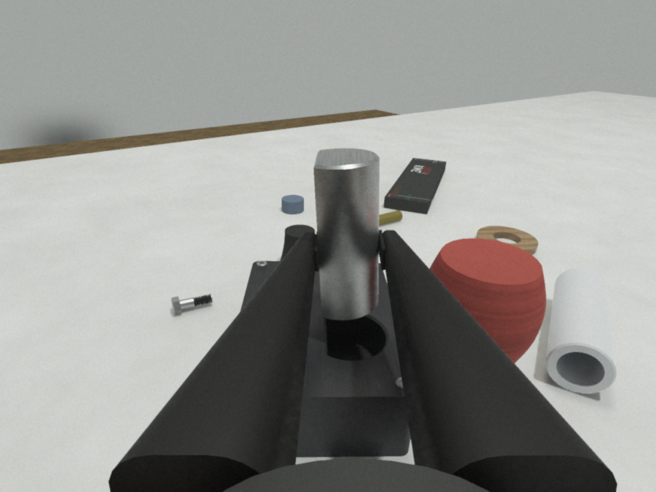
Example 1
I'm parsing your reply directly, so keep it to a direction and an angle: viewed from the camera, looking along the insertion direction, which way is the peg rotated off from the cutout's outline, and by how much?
clockwise 3.9°
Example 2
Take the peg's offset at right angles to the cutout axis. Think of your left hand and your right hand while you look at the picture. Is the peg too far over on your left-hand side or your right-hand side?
It's too far over on the left-hand side.
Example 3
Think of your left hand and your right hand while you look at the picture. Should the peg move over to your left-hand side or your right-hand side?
It should move over to the right-hand side.
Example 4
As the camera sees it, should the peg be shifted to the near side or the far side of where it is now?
the near side
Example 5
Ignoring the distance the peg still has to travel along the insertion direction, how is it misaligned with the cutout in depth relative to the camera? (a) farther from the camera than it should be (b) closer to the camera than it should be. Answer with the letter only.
a
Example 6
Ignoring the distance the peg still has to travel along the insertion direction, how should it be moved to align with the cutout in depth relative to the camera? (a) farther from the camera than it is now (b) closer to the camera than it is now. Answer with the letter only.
b
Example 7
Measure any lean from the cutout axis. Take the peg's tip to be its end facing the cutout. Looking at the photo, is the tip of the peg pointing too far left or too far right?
It's pointing too far right.
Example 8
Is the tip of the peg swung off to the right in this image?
Yes.
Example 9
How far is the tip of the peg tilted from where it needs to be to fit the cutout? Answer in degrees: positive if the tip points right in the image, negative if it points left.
+4.1°
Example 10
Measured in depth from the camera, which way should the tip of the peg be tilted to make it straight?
Away from the camera
